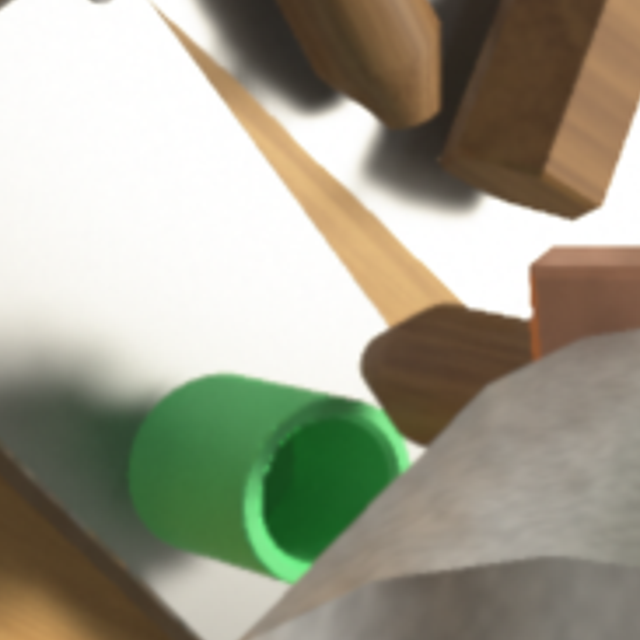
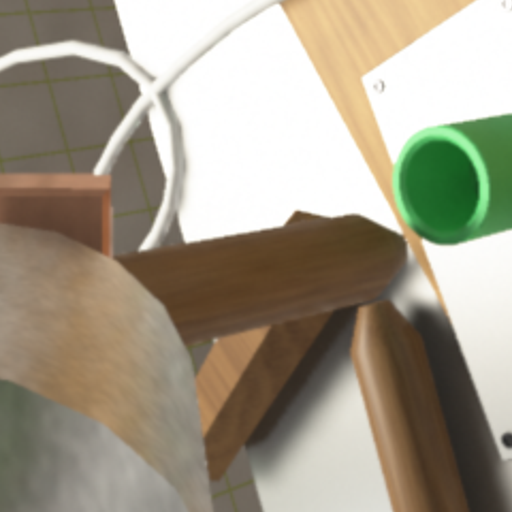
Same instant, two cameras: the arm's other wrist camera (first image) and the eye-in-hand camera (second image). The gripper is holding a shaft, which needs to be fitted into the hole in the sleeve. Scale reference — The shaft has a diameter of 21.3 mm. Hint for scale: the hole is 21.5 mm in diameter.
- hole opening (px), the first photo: (332, 492)
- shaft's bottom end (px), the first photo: (386, 362)
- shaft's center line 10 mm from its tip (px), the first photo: (431, 373)
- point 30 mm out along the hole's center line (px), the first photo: (471, 529)
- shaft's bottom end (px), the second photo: (394, 249)
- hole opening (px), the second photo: (438, 186)
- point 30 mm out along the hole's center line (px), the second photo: (343, 207)
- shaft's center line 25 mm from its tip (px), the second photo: (318, 265)
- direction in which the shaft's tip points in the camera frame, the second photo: [0.83, -0.15, 0.53]
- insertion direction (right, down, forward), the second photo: [0.83, -0.19, 0.52]
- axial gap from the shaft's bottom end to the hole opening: 1.7 mm
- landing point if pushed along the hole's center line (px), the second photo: (398, 248)
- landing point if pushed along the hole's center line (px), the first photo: (378, 360)
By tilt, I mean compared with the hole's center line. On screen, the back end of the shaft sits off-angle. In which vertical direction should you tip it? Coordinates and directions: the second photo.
Down
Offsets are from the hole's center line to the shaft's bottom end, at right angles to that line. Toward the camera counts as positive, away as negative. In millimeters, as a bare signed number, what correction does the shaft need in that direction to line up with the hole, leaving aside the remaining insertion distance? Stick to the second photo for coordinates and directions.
16.4
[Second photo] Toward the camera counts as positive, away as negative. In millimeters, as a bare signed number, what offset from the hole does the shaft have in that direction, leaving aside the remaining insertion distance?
-16.4
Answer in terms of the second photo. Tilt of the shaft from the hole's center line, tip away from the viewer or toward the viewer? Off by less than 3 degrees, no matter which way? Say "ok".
ok
